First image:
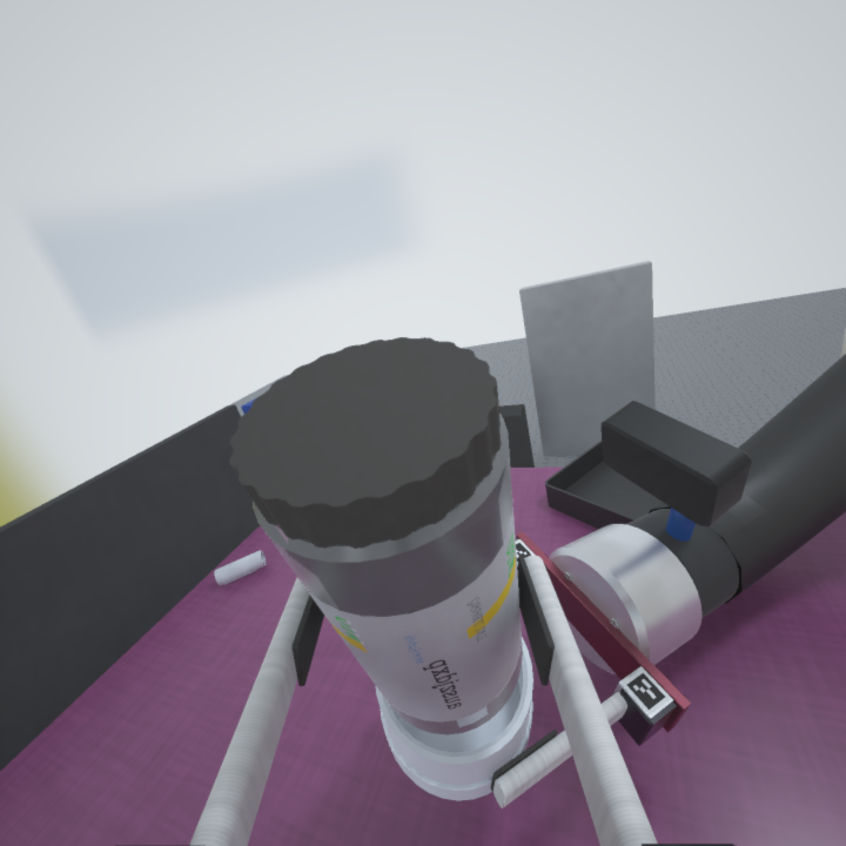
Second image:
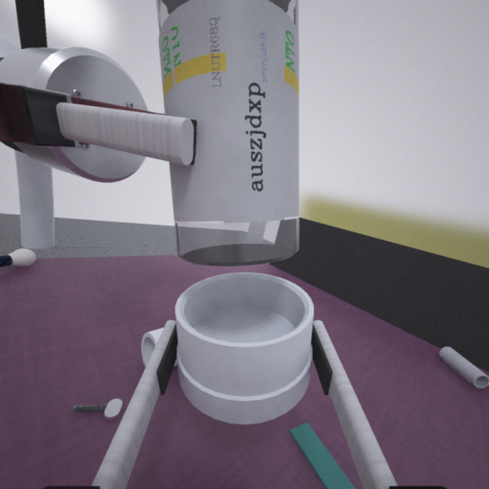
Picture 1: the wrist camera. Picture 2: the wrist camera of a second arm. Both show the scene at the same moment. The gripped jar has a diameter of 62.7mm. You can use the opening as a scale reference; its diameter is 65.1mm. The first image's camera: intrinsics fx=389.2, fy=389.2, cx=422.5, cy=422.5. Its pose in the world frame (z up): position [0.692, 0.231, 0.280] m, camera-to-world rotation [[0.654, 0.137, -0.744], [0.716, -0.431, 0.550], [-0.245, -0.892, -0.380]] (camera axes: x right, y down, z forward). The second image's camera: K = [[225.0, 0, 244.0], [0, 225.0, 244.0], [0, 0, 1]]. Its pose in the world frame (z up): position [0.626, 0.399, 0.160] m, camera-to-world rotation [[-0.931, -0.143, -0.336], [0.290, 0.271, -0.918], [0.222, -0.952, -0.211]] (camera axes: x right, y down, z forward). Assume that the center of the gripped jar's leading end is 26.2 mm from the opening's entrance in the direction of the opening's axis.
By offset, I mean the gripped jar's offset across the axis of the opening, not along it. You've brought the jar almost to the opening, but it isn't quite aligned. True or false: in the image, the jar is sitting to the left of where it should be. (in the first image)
True
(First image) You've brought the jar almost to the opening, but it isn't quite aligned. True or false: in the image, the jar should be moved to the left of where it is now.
False
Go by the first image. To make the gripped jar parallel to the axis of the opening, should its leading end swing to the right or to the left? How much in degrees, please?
6 degrees left
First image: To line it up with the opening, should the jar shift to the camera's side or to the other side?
the other side
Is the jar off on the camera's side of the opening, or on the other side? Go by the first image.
the camera's side
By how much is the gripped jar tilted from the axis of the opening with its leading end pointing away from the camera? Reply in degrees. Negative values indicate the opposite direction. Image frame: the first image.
5
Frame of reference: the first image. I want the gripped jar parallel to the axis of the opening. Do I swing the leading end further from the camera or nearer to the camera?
nearer
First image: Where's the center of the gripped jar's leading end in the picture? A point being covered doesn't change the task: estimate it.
(446, 644)
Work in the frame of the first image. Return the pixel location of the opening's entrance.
(452, 664)
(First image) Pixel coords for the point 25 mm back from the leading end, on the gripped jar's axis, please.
(437, 617)
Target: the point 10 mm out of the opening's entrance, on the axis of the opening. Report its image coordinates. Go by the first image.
(451, 653)
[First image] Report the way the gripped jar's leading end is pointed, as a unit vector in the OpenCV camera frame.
[0.18, 0.77, 0.61]
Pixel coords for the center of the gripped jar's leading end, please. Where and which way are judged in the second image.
(238, 252)
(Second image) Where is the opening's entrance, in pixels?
(244, 299)
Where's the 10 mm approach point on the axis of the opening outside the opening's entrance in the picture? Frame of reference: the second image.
(244, 282)
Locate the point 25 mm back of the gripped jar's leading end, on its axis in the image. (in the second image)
(236, 204)
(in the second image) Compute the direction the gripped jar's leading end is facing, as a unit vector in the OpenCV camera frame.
[0.04, 0.99, 0.16]
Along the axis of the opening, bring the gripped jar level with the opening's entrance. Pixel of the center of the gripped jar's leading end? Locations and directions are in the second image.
(239, 296)
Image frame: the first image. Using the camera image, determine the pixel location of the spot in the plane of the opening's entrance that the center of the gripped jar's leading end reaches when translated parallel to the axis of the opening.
(449, 674)
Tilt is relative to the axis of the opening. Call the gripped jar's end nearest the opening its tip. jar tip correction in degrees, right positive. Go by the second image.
-2
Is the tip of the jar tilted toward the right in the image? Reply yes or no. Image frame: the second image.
yes
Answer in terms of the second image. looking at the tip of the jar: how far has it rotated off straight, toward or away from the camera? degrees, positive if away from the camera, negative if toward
-8°
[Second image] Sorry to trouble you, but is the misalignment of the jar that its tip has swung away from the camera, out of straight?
No
